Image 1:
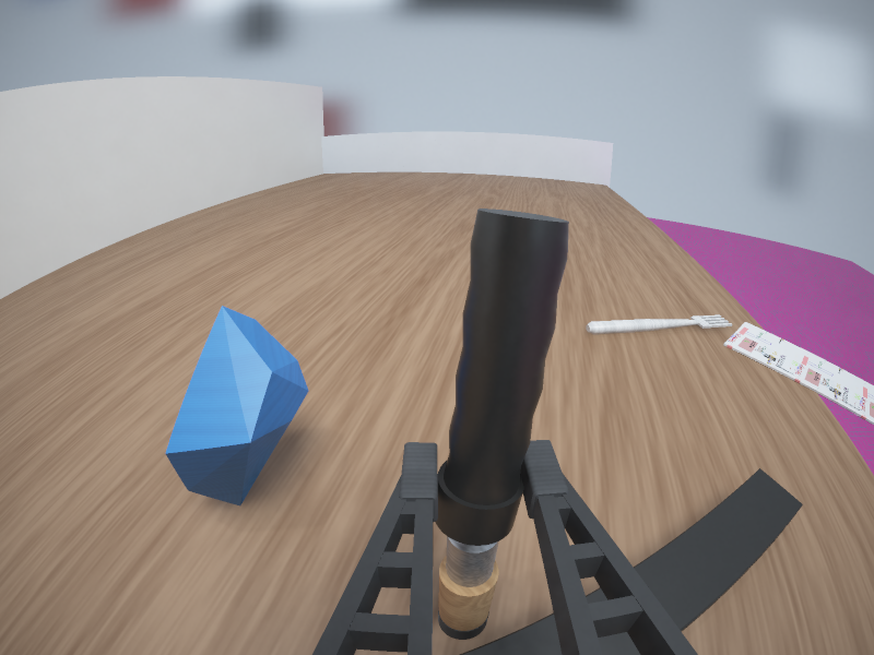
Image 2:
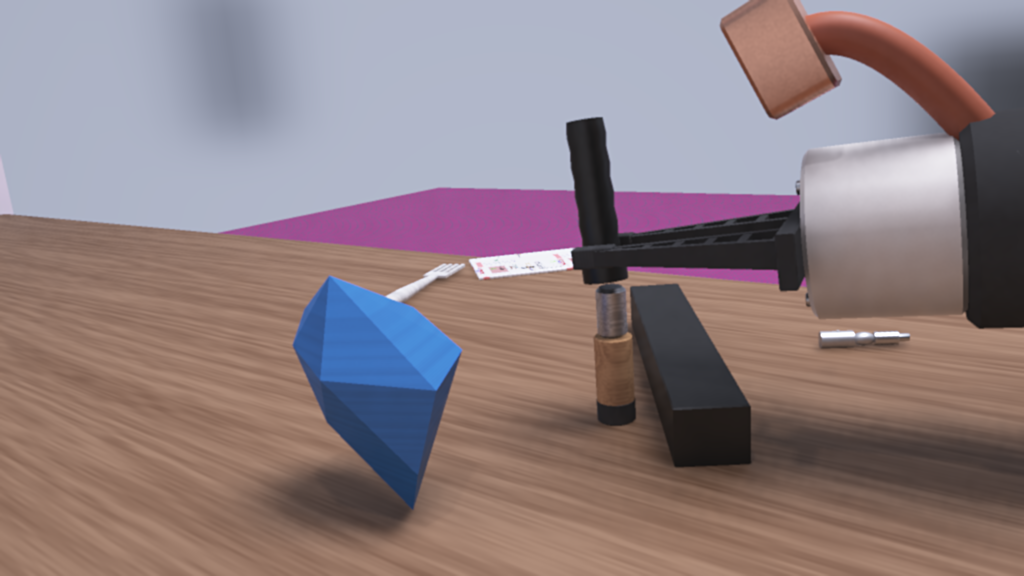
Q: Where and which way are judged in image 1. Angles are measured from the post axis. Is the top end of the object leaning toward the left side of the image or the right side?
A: Right side
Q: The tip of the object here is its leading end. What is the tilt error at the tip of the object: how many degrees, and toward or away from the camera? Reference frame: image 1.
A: 7.4° toward the camera
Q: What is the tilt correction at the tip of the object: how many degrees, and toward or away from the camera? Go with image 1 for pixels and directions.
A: 7.4° away from the camera
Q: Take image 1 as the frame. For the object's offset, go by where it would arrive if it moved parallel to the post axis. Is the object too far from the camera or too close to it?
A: Too far from the camera, by 2 mm.
